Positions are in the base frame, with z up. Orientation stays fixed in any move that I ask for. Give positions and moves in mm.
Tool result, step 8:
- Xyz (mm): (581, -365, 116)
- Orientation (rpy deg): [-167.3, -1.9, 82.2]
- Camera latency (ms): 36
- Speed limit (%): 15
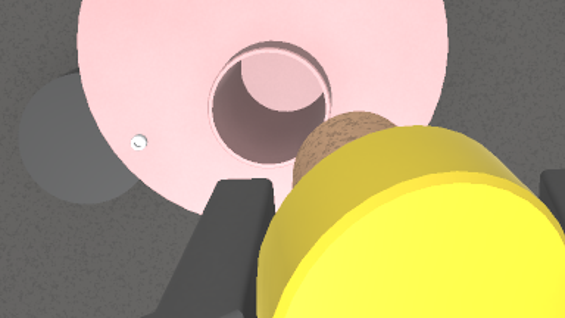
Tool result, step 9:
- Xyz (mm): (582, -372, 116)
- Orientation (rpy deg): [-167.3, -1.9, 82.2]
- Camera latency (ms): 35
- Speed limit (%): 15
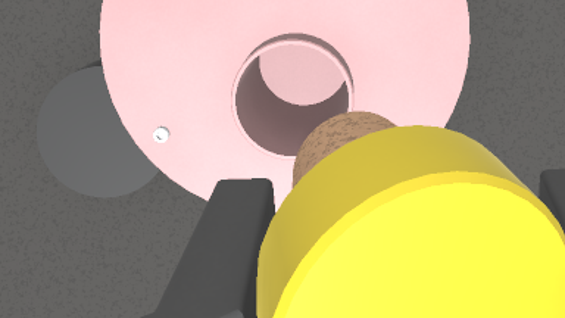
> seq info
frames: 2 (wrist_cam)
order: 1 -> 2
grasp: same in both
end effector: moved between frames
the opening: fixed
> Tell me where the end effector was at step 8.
(581, -365, 116)
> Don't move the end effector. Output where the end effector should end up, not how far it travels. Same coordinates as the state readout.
(582, -372, 116)
